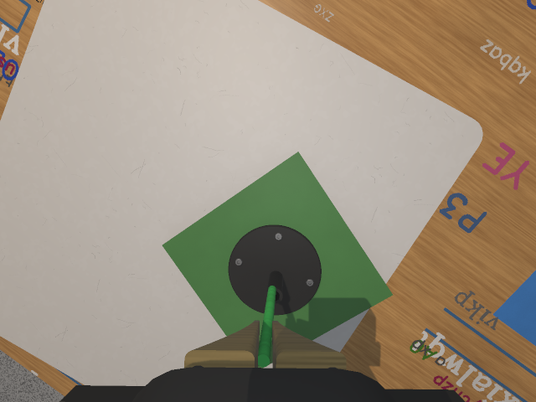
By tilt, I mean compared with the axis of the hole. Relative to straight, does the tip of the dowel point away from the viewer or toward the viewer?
away

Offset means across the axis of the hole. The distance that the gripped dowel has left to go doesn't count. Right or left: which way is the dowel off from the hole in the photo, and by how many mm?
Left, 2 mm

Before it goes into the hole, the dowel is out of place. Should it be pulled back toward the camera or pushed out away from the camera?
Pushed out

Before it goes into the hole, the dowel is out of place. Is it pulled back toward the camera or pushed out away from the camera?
Pulled back

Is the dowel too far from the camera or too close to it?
Too close to the camera, by 4 mm.
